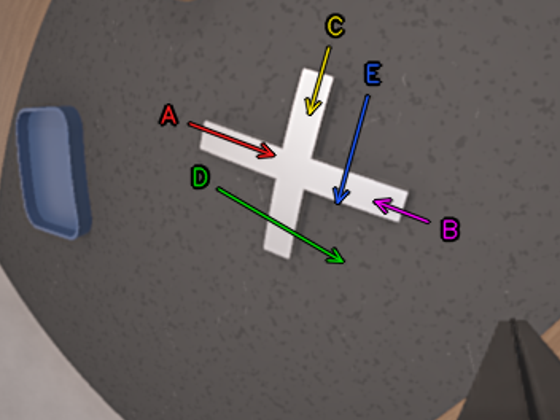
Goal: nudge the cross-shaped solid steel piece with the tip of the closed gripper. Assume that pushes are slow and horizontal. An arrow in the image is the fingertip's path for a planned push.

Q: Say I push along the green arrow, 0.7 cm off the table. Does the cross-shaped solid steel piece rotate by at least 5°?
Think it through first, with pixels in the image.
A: The push goes from (218, 189) to (341, 261).
In the image, it goes mostly right.
The center of mass is at (296, 167).
The push's line passes below the center of mass.
Pushing right, below the center of mass, turns it counterclockwise.
Answer: Yes
